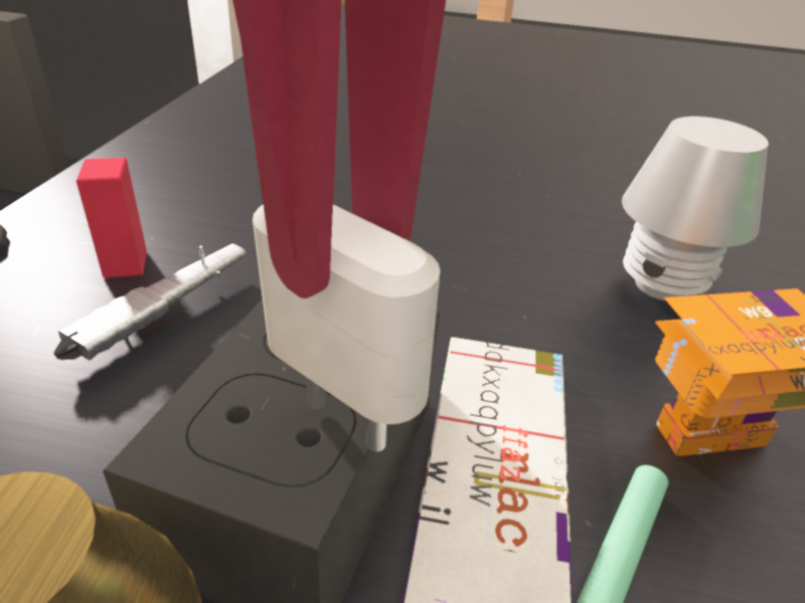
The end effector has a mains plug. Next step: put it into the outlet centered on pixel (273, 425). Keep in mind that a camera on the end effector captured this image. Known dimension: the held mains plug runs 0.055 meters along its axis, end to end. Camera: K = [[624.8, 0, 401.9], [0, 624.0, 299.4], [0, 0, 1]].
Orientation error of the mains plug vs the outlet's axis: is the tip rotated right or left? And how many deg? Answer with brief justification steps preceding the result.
Tip at (346, 424)
50 mm back along its center line: (342, 250)
If it were straight, that would be at (347, 244)
The difference has a component of 5.6 px left
At about 5.29 px/mm, that's 5.6 / 5.29 = 1.1 mm
Its top leans asin(1.1 / 50) = 1° that way, so its tip points right
Answer: Right, 1°
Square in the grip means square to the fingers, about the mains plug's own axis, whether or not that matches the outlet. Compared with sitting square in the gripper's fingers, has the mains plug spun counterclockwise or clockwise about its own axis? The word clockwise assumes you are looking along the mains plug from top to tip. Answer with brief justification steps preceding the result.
Across its tip, its midline runs from (311, 399) to (383, 450)
Square in the fingers, that would run from (315, 397) to (379, 452)
So it's rolled about 6° counterclockwise
Answer: Counterclockwise
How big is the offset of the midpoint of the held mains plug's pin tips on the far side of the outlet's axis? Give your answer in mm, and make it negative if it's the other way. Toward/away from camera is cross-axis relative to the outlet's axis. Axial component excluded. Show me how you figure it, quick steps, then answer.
Tip at (346, 424), outlet at (273, 425)
Gap along the axis ≈ 2.0 mm
Pushed straight in, it lands at (346, 429)
Its miss has a component of 10.2 px to the near side
Scale that way ≈ 3.15 px/mm
Offset = 10.2 / 3.15 = 3.2 mm
Answer: -3.2
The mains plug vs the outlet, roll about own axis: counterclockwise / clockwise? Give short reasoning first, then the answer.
Across its tip, its midline runs from (311, 399) to (383, 450)
Matched to the outlet, that would run from (302, 410) to (391, 438)
So it's rolled about 20° clockwise
Answer: Clockwise
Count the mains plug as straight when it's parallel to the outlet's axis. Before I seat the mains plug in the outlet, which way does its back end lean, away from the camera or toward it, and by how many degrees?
Toward the camera, by 2 degrees.
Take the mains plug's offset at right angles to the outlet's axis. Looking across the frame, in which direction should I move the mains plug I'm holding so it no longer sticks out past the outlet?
To the left.
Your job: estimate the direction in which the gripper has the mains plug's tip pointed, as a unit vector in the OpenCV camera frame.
[-0.04, 0.78, 0.63]
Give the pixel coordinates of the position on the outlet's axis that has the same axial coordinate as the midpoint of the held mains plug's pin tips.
(272, 419)
